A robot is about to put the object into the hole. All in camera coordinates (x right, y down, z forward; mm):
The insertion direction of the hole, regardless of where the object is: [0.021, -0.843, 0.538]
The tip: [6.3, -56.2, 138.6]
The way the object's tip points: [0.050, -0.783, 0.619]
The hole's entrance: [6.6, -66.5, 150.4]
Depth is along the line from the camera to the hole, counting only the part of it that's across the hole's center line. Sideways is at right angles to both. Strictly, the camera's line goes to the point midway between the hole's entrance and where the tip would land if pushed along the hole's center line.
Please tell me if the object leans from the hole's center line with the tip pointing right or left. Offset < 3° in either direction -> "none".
none
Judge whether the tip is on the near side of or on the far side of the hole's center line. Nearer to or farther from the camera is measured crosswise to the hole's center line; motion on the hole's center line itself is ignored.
near side
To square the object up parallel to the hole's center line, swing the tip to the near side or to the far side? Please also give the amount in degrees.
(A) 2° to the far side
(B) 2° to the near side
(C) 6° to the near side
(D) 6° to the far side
C
